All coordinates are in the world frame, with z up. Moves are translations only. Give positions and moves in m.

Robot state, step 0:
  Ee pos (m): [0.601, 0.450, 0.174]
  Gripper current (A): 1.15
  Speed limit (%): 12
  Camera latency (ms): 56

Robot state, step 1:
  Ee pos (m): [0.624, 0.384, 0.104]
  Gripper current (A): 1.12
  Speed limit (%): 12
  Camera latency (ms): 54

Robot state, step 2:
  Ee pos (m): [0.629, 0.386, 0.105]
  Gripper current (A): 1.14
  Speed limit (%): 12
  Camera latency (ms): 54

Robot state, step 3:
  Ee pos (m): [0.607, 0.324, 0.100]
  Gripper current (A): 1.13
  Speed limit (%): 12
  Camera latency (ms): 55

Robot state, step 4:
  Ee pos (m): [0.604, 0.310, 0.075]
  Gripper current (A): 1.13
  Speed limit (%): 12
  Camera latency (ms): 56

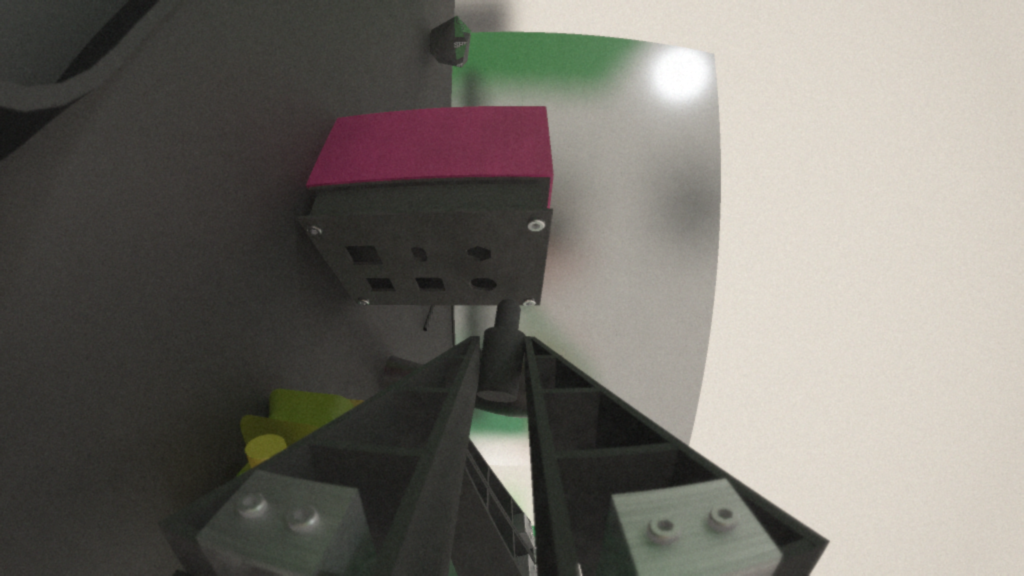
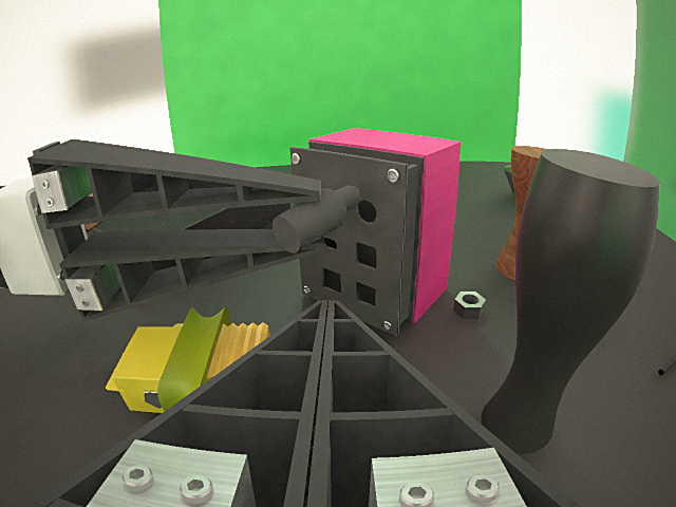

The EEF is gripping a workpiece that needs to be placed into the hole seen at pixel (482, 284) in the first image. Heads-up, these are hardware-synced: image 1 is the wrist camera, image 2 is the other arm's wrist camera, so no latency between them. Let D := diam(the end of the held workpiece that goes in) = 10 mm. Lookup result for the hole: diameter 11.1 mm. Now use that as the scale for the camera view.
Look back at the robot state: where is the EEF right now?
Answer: [0.604, 0.310, 0.075]

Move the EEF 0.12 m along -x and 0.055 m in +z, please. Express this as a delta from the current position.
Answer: [-0.120, 0.000, 0.055]

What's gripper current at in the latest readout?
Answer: 1.13 A
